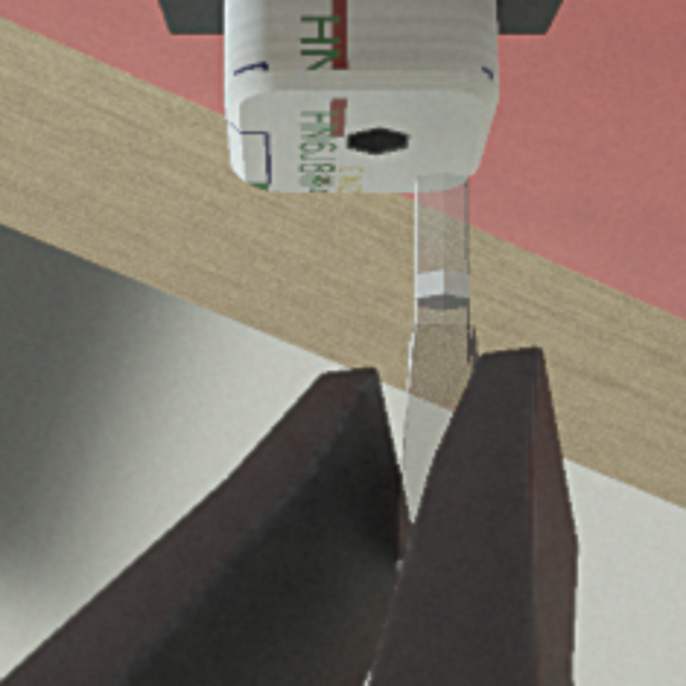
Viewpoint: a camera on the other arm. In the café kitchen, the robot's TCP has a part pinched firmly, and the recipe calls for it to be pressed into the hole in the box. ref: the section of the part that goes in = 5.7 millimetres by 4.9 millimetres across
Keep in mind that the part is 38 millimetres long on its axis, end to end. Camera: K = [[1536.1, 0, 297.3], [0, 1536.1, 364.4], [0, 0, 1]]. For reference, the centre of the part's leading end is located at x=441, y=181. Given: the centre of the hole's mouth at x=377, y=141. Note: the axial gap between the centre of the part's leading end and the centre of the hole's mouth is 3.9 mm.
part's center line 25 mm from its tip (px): x=442, y=430
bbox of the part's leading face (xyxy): [415, 171, 467, 192]
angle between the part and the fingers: 55 degrees
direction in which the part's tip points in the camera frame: [0.02, -0.97, 0.26]
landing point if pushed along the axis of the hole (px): x=440, y=145
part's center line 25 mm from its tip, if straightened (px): x=448, y=430
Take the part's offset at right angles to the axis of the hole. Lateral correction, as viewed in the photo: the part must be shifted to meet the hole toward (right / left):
Left
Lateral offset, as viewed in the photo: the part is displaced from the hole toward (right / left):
Right
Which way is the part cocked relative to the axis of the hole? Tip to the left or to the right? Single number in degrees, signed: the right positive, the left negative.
1
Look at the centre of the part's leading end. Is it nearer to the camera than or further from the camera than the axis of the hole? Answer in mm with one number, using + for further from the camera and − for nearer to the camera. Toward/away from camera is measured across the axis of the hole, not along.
1
